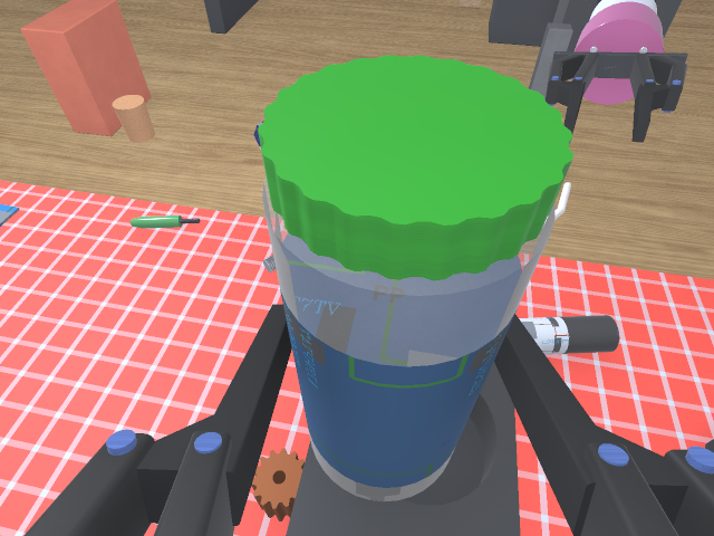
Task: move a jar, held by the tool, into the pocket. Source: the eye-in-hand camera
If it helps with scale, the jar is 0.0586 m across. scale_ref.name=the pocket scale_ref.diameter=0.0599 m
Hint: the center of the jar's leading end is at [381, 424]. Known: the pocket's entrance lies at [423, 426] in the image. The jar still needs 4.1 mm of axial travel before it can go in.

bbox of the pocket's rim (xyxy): [351, 362, 496, 505]
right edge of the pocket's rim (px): [496, 444]
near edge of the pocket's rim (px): [411, 502]
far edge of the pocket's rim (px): [433, 364]
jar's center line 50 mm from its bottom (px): [388, 361]
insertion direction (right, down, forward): [0.00, 0.67, 0.75]
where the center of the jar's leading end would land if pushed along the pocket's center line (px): [381, 428]

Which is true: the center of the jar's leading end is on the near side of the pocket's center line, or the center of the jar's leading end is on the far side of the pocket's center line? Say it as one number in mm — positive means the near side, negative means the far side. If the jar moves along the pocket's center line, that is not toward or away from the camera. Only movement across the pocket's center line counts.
+5.2

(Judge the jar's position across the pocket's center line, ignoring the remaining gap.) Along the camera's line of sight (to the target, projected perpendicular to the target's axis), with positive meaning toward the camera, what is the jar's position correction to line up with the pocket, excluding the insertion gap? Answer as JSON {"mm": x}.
{"mm": -5.2}

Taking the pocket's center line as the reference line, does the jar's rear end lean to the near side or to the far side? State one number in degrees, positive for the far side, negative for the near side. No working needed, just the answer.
0

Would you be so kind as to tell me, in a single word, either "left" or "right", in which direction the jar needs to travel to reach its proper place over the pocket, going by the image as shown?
right

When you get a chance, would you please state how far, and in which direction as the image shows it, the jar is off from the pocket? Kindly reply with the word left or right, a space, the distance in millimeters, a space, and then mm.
left 16.8 mm
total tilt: 0 deg
